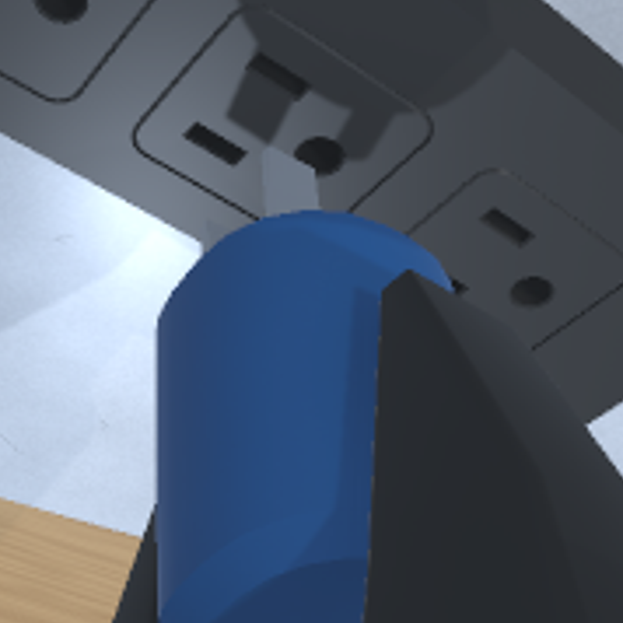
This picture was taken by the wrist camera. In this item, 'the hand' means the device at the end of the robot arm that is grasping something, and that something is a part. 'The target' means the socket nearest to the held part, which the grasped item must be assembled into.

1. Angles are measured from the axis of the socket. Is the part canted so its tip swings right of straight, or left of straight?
Left
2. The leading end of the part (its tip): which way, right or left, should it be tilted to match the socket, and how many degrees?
Right, 7°
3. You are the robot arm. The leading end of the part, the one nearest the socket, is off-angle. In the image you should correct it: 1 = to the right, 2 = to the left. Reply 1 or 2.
1
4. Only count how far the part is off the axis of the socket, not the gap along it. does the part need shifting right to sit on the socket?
no
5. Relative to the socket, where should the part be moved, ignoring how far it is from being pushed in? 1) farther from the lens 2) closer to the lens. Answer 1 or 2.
2
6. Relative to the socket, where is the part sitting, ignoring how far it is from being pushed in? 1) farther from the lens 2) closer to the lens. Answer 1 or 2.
1
